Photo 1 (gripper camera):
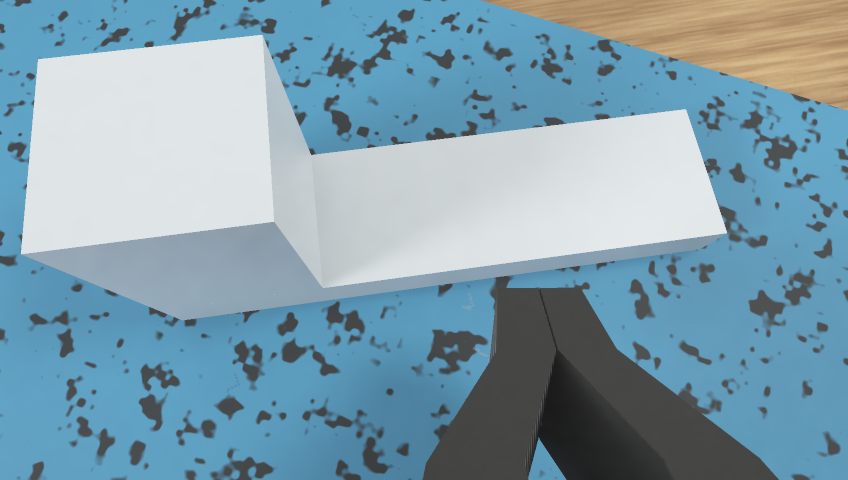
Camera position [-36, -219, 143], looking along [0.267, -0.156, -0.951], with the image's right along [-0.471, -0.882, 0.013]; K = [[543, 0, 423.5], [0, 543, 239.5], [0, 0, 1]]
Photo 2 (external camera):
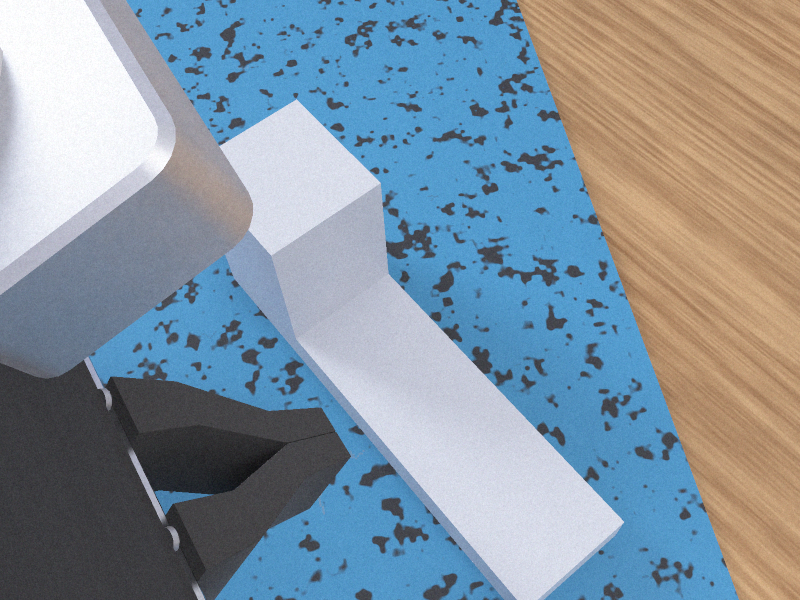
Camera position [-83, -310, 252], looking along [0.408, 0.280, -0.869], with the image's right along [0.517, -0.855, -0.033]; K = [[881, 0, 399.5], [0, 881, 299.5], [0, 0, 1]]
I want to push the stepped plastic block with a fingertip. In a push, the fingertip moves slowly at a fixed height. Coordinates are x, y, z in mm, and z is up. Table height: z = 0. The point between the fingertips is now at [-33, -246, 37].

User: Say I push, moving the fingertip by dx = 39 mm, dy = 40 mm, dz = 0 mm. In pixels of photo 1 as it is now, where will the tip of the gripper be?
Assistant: [261, 256]

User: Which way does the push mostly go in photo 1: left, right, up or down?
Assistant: left

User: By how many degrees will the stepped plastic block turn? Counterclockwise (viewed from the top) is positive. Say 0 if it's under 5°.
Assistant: -13
